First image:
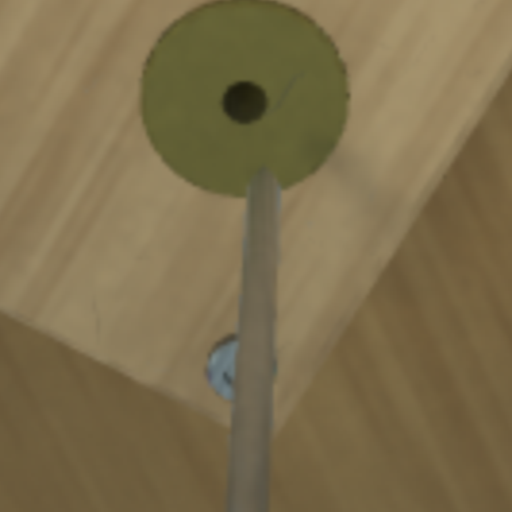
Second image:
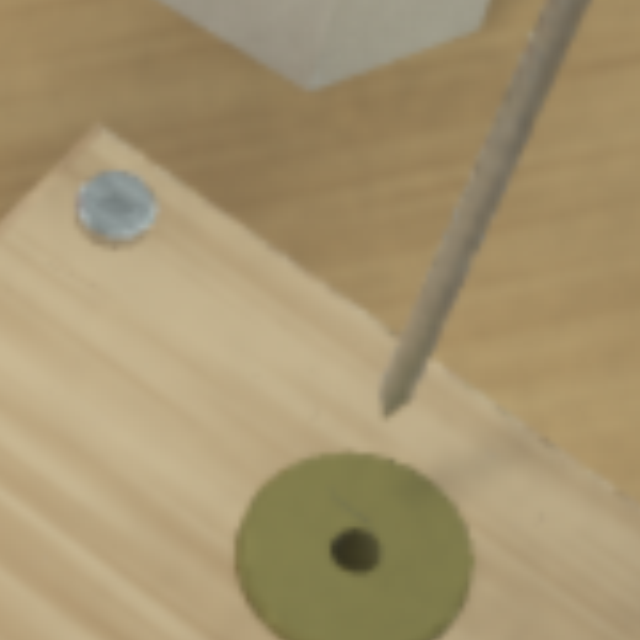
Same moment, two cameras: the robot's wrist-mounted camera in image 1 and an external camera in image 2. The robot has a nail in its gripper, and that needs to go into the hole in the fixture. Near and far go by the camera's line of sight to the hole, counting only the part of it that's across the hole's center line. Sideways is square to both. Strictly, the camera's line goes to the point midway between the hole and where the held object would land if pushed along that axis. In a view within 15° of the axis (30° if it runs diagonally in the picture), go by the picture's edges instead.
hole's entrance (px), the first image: [244, 102]
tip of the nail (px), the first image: [265, 167]
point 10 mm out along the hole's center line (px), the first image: [247, 159]
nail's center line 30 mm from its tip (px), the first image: [251, 429]
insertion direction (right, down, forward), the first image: [0.00, -0.29, 0.96]
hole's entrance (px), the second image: [356, 551]
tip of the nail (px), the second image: [384, 417]
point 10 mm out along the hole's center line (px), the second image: [386, 464]
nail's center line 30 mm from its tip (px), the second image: [506, 140]
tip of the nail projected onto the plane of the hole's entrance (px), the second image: [345, 533]
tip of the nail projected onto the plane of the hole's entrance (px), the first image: [260, 91]
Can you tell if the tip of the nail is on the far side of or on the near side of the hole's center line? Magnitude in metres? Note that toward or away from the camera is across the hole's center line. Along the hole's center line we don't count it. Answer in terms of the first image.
near side, 0.0008 m
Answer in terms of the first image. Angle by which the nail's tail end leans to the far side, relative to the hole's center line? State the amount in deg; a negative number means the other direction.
2
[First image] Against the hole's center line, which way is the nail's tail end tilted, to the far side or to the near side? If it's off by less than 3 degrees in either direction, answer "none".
none
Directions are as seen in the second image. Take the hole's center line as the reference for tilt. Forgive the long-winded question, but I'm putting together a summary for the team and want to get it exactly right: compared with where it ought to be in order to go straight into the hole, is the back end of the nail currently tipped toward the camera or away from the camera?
Toward
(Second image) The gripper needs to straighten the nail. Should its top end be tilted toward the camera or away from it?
away
